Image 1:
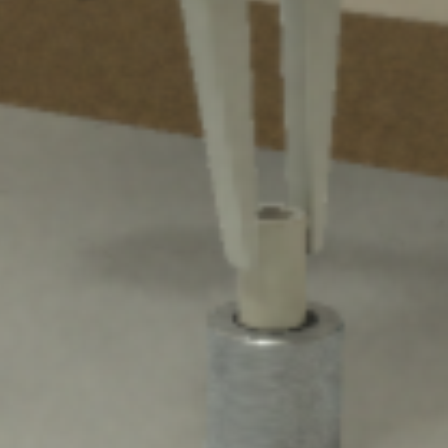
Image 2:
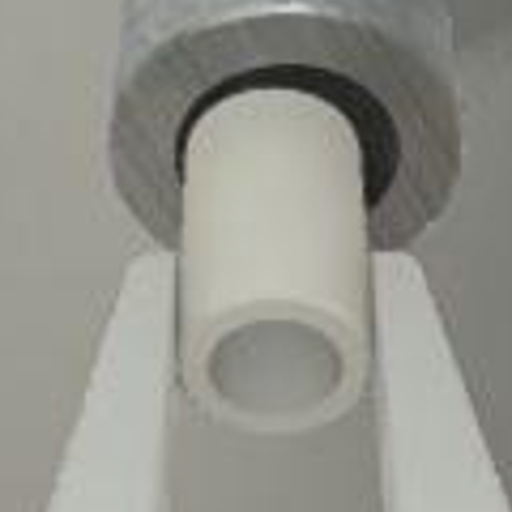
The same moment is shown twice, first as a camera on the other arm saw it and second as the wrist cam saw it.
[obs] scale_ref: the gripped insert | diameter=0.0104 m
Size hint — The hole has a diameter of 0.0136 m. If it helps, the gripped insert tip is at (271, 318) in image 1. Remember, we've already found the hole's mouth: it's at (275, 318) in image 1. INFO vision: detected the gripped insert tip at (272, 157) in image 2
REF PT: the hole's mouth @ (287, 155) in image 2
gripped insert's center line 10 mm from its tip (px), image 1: (272, 257)
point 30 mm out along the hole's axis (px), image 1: (278, 130)
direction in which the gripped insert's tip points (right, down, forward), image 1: [-0.03, 0.95, 0.31]
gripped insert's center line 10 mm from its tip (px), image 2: (274, 274)
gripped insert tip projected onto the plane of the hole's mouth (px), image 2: (272, 156)
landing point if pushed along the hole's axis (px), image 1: (271, 319)

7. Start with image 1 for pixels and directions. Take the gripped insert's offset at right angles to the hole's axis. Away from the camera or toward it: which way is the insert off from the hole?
toward

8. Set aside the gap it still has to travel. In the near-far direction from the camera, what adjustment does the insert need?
Move it farther from the camera.

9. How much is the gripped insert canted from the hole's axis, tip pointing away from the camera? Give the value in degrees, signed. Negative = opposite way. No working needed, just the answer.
0
